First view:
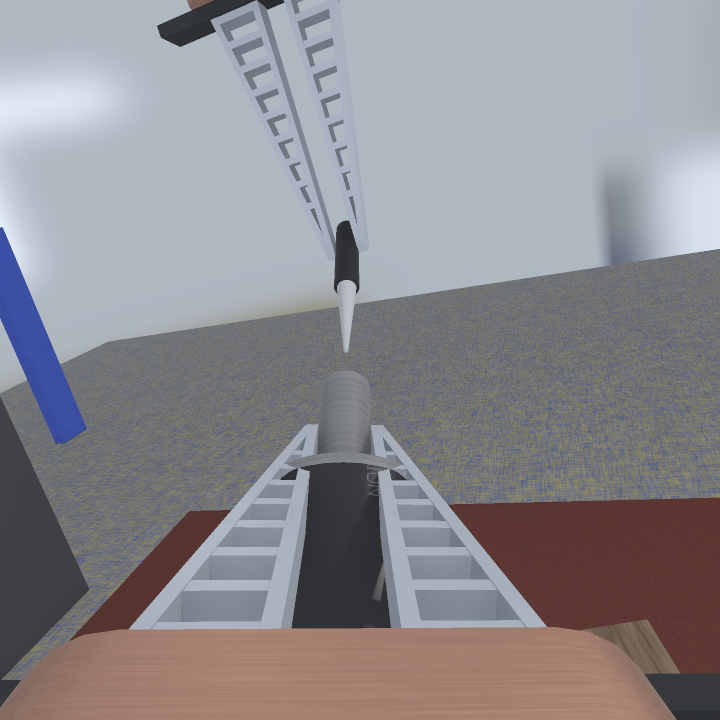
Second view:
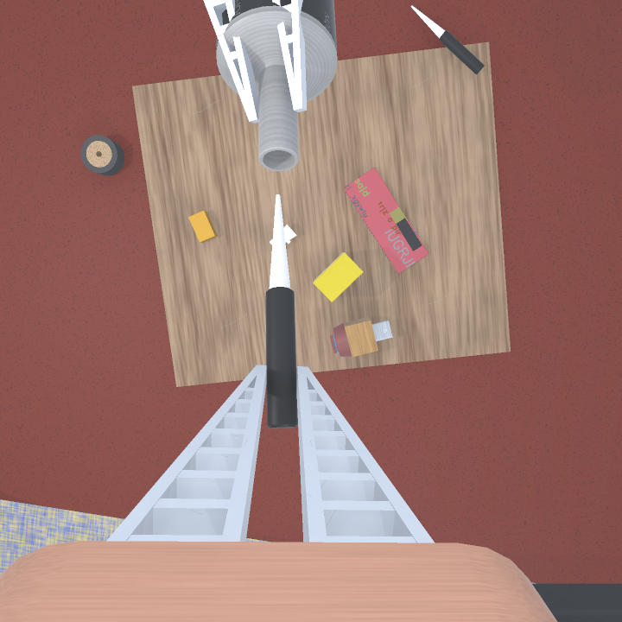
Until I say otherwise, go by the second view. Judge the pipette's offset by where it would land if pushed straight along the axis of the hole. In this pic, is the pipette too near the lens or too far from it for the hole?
Too near
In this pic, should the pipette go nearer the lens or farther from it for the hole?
Farther
